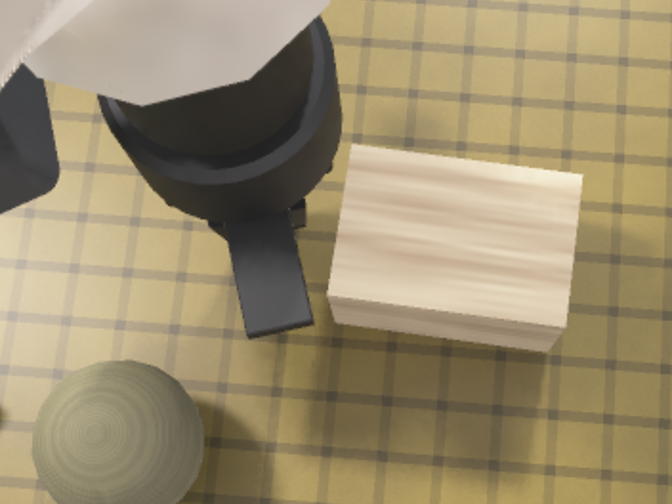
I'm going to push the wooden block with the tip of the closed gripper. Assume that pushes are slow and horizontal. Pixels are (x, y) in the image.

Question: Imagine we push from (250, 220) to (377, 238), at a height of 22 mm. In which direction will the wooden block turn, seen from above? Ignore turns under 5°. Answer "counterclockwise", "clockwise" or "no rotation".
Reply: no rotation
